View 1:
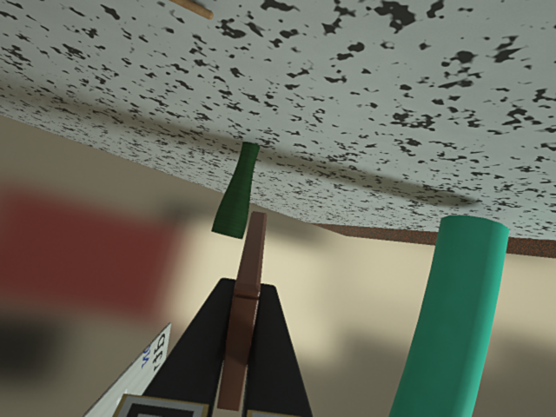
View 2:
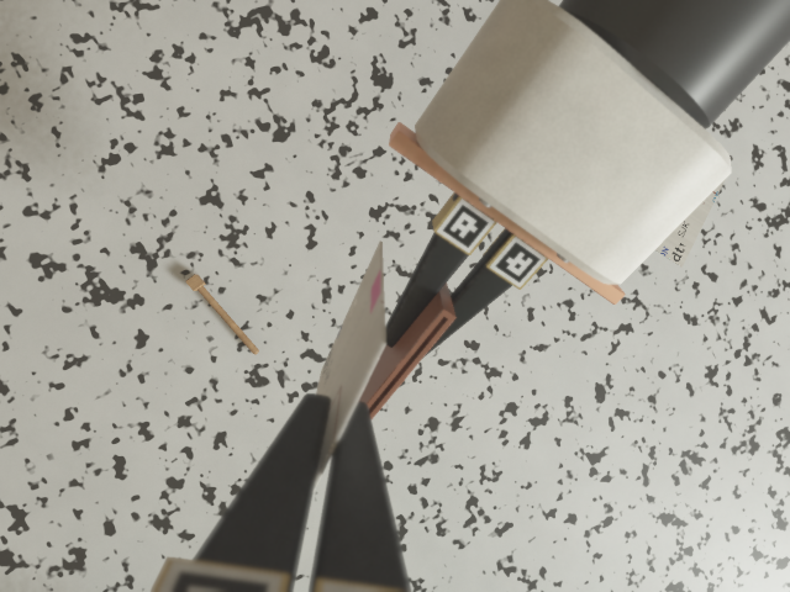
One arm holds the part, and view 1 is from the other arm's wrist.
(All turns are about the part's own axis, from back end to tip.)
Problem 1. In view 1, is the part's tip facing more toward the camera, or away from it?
Toward
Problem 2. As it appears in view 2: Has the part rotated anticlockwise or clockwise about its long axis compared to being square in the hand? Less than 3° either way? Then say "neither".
Clockwise
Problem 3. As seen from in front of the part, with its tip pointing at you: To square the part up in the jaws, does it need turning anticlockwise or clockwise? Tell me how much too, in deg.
Clockwise, 13°
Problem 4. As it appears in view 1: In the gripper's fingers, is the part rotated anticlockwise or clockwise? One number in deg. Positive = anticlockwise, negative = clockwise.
13
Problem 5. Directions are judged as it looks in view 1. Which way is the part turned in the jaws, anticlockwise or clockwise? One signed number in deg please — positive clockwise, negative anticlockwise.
-13
